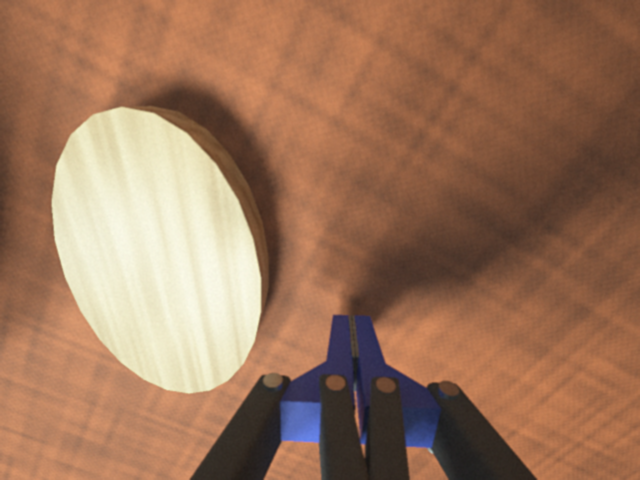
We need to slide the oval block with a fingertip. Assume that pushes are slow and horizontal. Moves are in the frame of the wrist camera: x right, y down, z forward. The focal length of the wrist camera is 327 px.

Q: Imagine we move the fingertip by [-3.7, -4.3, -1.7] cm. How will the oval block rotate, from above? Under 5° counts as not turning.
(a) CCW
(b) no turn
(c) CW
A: a

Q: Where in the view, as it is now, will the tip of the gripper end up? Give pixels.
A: [225, 199]

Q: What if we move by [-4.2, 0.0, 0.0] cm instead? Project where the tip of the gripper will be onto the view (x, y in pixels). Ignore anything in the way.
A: [225, 331]

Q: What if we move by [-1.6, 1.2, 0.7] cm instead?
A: [305, 357]

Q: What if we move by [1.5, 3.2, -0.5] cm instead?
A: [399, 435]

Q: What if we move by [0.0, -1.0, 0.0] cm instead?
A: [350, 303]
